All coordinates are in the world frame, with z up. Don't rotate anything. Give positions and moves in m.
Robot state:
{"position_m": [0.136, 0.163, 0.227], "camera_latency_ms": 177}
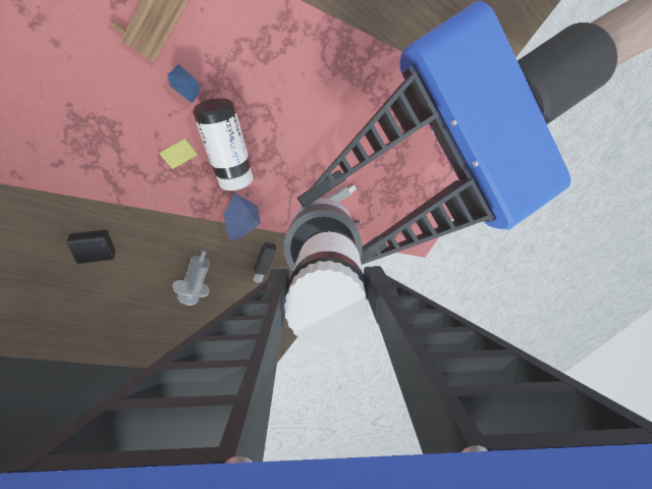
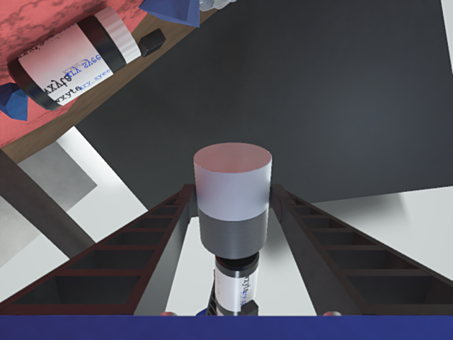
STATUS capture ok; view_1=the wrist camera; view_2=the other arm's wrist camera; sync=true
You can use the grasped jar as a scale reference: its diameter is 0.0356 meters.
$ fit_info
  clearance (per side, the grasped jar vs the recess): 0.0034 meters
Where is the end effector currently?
[0.136, 0.163, 0.227]

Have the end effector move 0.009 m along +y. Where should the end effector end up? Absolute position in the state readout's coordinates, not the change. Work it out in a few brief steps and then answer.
Now at [0.136, 0.163, 0.227]
Move by [0.000, 0.009, 0.000]
x: 0.136 + 0.000 = 0.136
y: 0.163 + 0.009 = 0.172
z: 0.227 + 0.000 = 0.227
Final answer: [0.136, 0.172, 0.227]
